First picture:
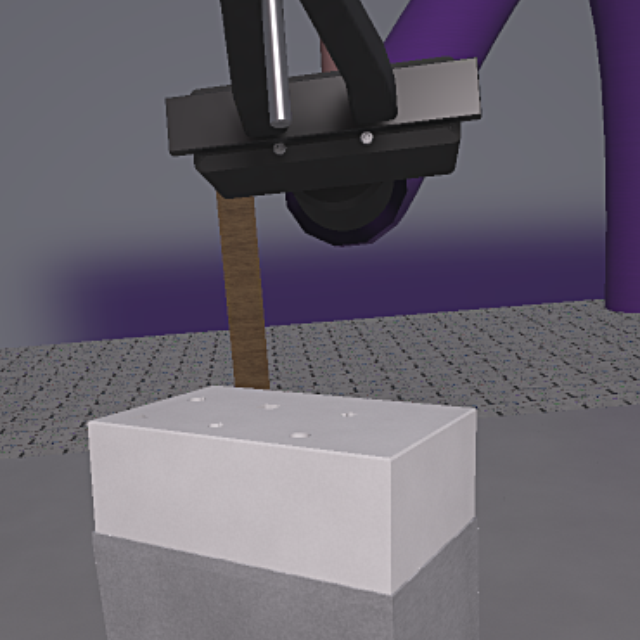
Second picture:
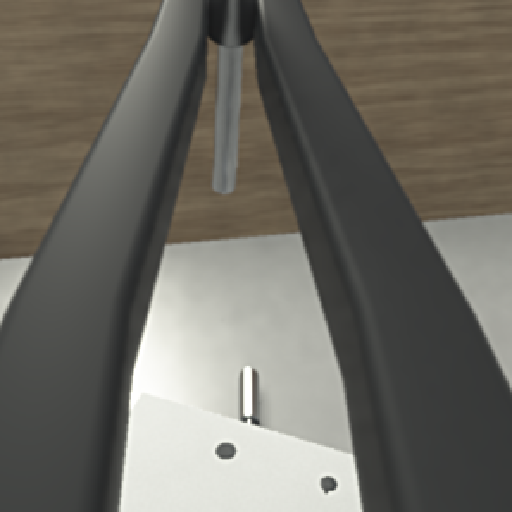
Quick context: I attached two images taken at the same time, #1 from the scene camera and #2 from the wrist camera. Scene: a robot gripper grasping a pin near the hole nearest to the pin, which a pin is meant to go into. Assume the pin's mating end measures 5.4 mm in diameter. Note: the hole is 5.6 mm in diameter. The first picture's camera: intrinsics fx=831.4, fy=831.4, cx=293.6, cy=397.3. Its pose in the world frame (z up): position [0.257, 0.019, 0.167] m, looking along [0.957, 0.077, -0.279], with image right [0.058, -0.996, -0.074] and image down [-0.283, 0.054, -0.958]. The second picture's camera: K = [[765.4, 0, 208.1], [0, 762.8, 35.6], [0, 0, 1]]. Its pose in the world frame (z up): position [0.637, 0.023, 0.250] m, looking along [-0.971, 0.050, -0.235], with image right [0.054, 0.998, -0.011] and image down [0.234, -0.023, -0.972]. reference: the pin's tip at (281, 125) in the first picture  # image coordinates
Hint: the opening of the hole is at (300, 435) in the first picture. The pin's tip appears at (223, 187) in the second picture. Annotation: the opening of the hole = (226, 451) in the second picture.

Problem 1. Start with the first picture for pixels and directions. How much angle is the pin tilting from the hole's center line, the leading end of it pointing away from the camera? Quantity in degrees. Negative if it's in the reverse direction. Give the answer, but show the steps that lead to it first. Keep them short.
If it were straight, the pin would be seen about 97° from end-on
It's seen about 109° from end-on
Its back end leans 109 - 97 = 12° away from the camera, so its leading end points toward the camera
=> -12

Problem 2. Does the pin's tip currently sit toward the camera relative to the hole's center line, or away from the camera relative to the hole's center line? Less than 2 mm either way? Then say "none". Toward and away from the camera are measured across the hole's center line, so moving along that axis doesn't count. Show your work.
The first picture: leading end at (281, 125), hole at (300, 435)
The second picture: leading end at (223, 187), hole at (226, 451)
Let g be the gap along the axis, d the offset away from the first picture's camera, and s the offset to the right in the first picture
s ≈ -2.9 mm
In the first picture it looks 77.1 mm out along the axis: 0.97 g + 0.24 d = 77.1
In the second picture it looks 53.6 mm out along the axis: 0.68 g - 0.73 d - 0.07 s = 53.6
Solving: g = 79.3 mm, d = 0.7 mm
=> none

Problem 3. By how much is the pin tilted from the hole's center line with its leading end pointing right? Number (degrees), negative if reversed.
+3

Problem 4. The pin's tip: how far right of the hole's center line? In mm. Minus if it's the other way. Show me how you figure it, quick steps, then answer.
Leading end at (281, 125), hole at (300, 435)
Gap along the axis ≈ 79.3 mm
Pushed straight in, it lands at (289, 435)
Its miss has a component of 11.0 px left
Scale that way ≈ 3.75 px/mm
Offset = 11.0 / 3.75 = 2.9 mm
=> -2.9

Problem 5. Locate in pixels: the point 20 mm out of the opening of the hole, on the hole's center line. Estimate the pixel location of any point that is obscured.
(298, 361)

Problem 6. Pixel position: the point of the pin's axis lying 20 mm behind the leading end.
(275, 44)

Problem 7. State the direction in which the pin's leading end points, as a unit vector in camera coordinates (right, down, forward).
[0.08, 1.00, -0.01]

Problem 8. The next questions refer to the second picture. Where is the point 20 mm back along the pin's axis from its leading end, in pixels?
(227, 117)

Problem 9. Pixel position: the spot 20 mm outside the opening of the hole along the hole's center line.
(222, 391)

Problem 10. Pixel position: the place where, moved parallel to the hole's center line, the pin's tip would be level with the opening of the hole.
(237, 450)
